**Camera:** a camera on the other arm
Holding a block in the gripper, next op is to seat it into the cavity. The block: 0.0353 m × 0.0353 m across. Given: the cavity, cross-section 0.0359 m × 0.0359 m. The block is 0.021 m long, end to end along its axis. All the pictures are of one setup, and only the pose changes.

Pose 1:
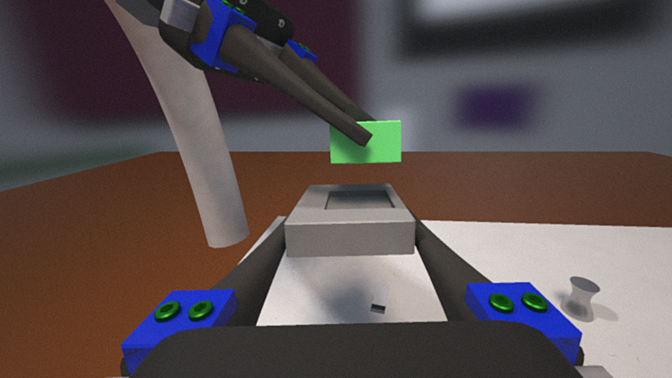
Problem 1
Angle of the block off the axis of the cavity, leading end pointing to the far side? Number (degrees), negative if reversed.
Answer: -2
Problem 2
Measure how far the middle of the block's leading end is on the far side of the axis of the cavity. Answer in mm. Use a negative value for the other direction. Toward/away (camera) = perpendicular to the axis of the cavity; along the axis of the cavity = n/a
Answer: 6.0
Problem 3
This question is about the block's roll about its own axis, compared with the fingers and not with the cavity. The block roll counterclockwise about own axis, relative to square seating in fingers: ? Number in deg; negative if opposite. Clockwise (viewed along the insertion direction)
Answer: 18
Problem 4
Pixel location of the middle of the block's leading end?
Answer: (365, 159)

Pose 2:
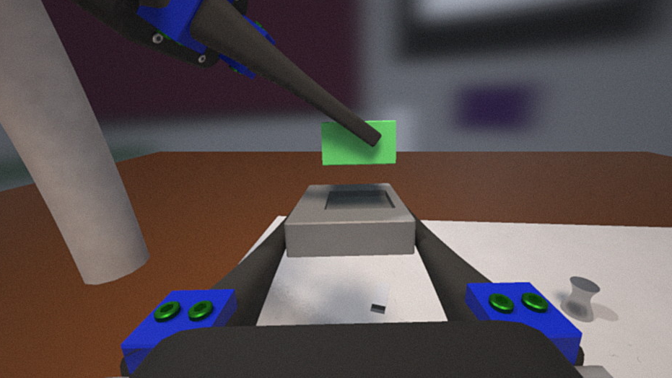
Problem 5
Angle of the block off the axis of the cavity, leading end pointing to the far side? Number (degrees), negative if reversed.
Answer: 0
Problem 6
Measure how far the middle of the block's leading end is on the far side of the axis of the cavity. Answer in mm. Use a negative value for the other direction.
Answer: 0.0
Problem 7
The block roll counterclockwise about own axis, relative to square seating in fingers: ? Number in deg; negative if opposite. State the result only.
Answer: 0
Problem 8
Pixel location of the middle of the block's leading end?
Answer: (357, 159)
